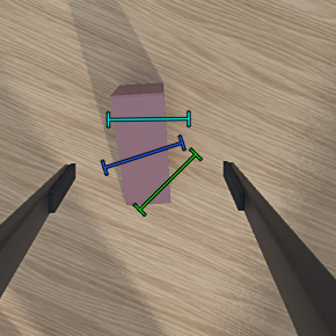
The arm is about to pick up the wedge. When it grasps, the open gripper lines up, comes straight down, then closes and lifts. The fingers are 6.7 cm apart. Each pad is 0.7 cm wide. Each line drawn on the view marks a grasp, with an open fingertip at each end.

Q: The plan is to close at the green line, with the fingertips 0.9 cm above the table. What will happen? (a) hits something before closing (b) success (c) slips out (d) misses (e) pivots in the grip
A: c
